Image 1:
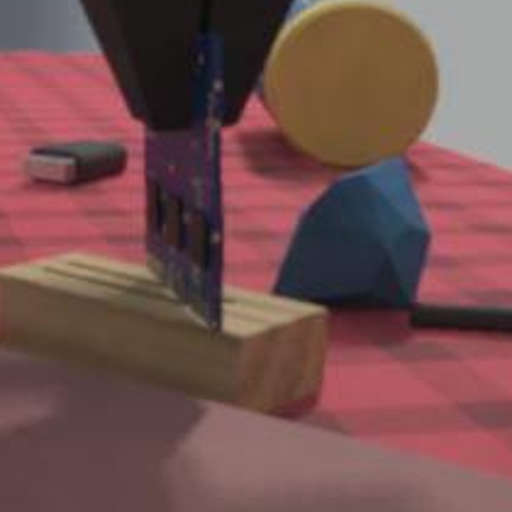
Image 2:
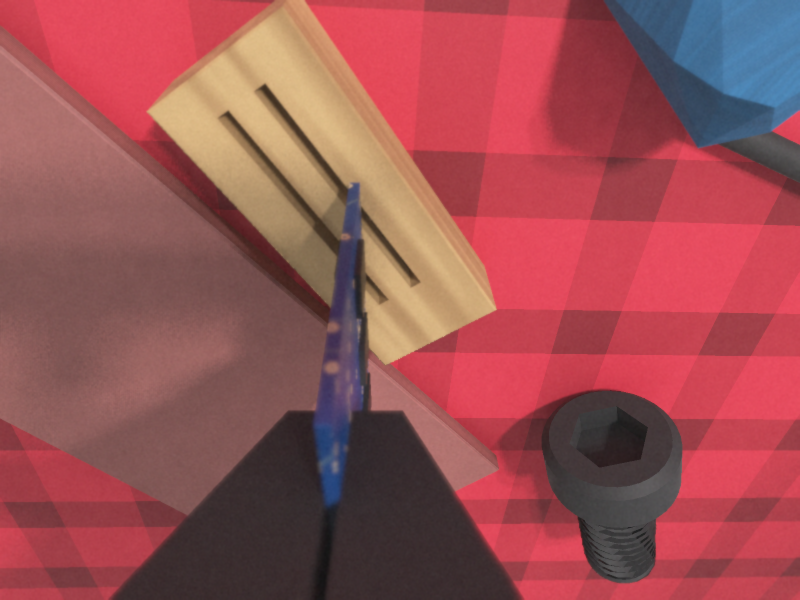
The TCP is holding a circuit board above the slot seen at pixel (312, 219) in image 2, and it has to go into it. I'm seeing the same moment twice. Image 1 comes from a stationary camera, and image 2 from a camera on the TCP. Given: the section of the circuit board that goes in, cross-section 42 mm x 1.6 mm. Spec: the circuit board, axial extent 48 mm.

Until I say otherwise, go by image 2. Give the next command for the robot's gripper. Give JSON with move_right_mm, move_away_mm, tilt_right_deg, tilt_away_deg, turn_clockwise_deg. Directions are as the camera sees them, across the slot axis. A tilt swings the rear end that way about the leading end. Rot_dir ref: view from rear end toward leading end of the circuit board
{"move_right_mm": -9.1, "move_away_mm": -12.5, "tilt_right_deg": 2, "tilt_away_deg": -1, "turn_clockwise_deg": -33}
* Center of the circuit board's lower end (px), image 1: (181, 297)
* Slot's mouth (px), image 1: (122, 288)
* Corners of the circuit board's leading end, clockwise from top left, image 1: (146, 269), (154, 268), (222, 330), (213, 331)
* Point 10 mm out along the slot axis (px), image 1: (123, 236)
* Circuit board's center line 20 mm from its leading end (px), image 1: (180, 189)
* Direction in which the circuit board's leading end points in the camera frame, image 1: [0.02, 0.97, 0.24]
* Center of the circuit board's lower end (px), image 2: (360, 288)
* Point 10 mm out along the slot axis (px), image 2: (307, 252)
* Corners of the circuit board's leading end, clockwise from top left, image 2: (349, 183), (359, 183), (368, 370), (360, 370)
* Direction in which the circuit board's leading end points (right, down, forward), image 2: [0.00, -0.62, 0.78]
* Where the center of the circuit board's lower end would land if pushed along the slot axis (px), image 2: (360, 284)
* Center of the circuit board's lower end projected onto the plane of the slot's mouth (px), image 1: (181, 304)
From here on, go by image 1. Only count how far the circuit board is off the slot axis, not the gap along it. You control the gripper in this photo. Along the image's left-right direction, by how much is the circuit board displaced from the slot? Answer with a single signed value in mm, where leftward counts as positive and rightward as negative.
-10.9 mm
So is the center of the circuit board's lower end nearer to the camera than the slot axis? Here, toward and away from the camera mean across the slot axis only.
Yes
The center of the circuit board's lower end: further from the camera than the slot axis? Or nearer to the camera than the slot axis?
Nearer
